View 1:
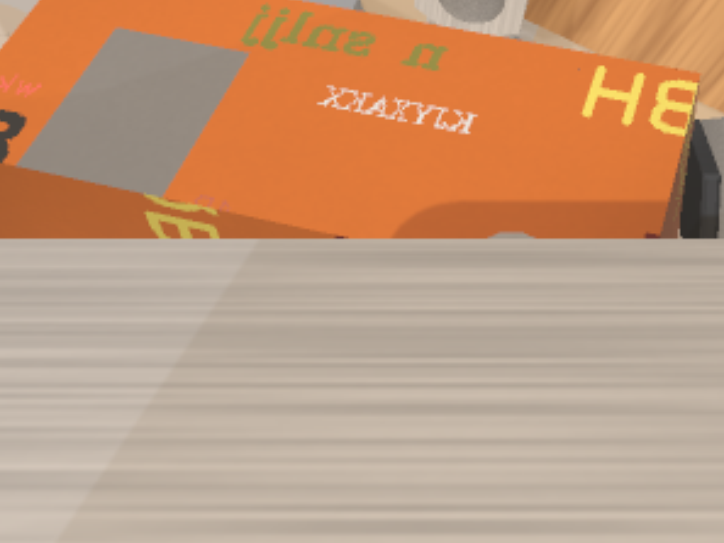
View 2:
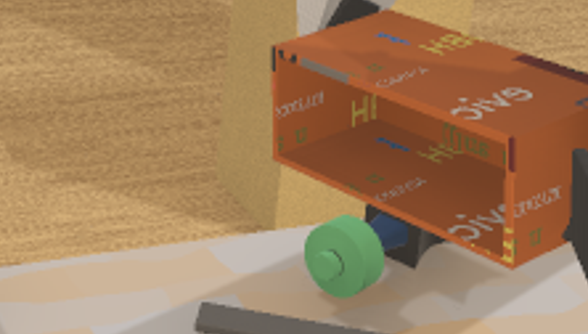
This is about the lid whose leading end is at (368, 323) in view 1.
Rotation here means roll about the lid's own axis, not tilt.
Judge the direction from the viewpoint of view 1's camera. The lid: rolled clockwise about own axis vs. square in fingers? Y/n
Yes
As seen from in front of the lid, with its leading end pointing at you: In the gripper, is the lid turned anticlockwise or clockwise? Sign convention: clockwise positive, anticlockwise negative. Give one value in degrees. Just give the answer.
-15
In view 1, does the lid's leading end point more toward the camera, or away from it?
Away
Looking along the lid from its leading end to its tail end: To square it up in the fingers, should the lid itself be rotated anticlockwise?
No
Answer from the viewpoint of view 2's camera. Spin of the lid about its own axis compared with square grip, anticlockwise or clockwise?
Anticlockwise
